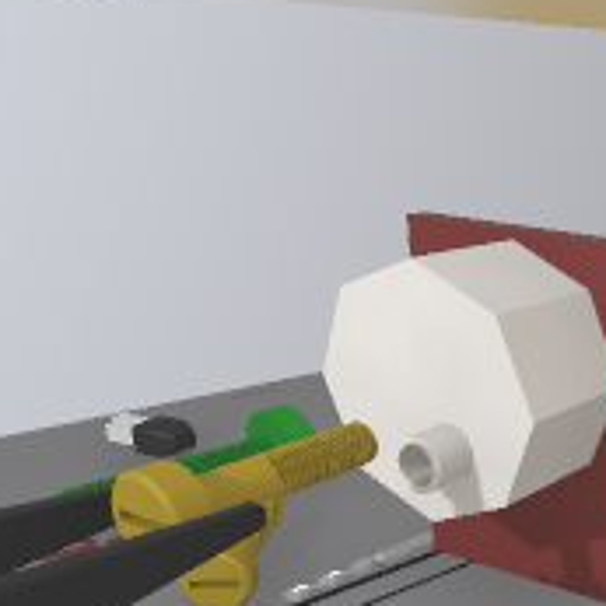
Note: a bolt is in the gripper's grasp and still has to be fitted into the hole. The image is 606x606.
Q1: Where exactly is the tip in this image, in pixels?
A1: (362, 441)
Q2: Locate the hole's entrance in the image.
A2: (415, 466)
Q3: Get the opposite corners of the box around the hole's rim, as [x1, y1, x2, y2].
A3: [398, 444, 432, 487]
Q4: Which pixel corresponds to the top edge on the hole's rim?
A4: (406, 445)
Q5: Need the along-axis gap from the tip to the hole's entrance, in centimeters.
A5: 1.53 cm
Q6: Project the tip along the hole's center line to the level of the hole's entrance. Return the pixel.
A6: (411, 423)
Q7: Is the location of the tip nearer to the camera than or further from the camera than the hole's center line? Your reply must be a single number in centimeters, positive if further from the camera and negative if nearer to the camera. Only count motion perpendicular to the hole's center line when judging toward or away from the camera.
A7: -0.48
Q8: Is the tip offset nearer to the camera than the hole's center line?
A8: Yes
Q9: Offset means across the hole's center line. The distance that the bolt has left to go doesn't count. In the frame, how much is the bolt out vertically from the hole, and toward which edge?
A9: 9.7 mm, toward the top edge
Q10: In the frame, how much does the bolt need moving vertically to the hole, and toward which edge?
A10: 9.7 mm, toward the bottom edge
